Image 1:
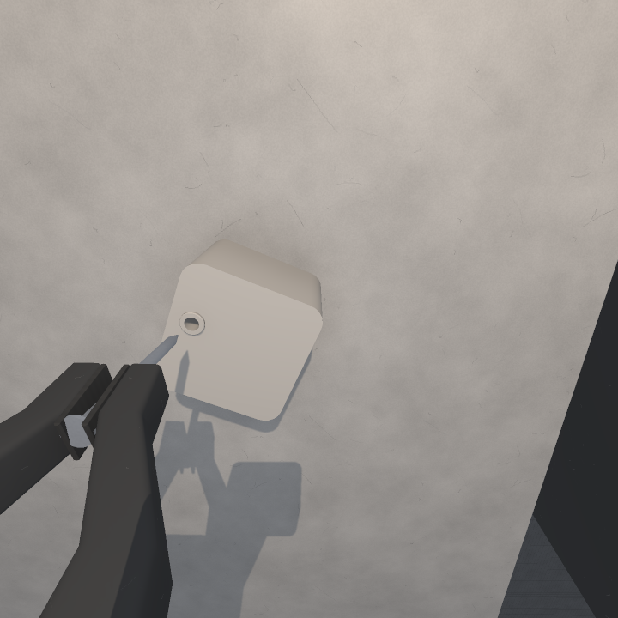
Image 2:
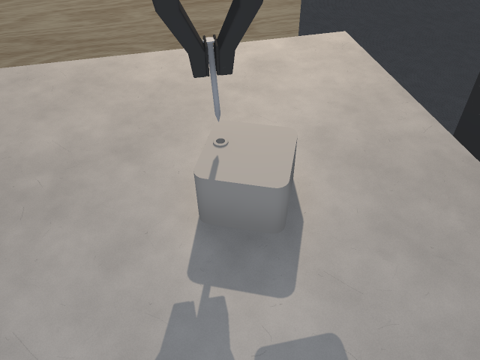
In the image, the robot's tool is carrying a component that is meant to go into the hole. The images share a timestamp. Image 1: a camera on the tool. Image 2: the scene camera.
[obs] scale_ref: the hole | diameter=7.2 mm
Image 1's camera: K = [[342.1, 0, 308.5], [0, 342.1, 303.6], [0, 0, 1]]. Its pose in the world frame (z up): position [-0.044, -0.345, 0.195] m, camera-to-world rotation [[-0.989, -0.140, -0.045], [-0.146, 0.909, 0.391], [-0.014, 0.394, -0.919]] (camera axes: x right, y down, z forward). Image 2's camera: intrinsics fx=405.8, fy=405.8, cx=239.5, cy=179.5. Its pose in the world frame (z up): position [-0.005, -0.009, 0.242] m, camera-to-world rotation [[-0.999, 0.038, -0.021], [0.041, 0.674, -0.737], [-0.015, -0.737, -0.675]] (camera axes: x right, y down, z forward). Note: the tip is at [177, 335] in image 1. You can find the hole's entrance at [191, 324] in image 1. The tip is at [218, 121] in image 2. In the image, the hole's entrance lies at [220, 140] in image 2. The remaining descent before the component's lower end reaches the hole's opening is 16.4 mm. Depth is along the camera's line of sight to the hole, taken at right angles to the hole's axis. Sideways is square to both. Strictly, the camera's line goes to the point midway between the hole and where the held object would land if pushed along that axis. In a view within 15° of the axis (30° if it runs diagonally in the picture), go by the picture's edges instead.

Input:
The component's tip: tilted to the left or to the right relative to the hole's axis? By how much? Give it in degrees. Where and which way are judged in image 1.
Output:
Right, 5 degrees
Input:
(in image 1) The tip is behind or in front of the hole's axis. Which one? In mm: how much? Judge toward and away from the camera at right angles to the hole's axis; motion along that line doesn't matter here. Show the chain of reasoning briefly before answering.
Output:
Image 1: tip at [177, 335], hole at [191, 324]
Image 2: tip at [218, 121], hole at [220, 140]
Let g be the gap along the axis, d the offset away from image 1's camera, and s the offset to the right in image 1
s ≈ -2.0 mm
In image 1 it looks 7.0 mm out along the axis: 0.54 g + 0.84 d + 0.01 s = 7.0
In image 2 it looks 14.8 mm out along the axis: 0.8 g - 0.51 d - 0.32 s = 14.8
Solving: g = 16.3 mm, d = -2.1 mm
=> In front, 2.1 mm
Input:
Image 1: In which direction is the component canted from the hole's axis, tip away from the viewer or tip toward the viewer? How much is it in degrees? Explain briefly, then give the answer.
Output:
If it were straight, the component would be seen about 35° from end-on
It's seen about 33° from end-on
Its tail end leans 35 - 33 = 2° toward the viewer, so its tip points away from the viewer
=> Away, 2 degrees
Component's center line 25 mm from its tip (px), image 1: [148, 362]
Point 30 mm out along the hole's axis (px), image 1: [166, 358]
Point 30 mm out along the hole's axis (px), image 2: [218, 108]
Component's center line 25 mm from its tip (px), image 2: [215, 91]
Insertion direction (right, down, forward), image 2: [0.01, 0.74, 0.68]
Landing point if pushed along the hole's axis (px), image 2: [219, 138]
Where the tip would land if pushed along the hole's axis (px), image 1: [190, 318]
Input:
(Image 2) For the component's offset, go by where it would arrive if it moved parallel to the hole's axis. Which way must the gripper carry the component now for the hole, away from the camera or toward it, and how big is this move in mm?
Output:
Toward the camera, 2.9 mm.
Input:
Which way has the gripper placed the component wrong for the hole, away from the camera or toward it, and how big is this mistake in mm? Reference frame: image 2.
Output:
Away from the camera, 2.9 mm.
